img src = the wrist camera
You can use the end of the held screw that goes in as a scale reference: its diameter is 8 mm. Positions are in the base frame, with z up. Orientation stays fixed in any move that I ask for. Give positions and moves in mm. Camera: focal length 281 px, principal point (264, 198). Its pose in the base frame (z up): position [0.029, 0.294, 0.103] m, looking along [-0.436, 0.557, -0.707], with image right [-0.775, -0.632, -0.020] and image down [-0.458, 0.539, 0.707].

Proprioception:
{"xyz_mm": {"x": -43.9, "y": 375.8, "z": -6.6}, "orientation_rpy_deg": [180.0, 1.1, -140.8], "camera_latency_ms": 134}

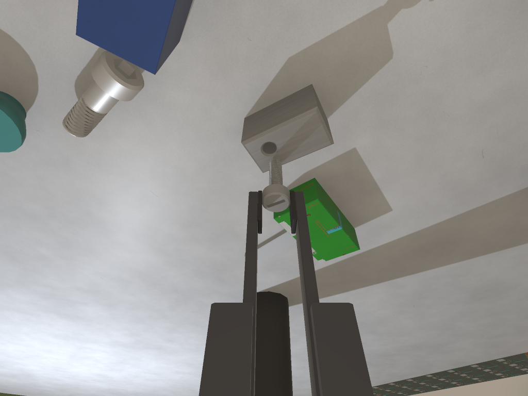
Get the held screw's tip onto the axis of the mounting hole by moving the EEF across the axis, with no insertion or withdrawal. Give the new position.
{"x": -35.2, "y": 371.1, "z": -6.6}

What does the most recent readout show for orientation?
[180.0, 1.1, -140.8]
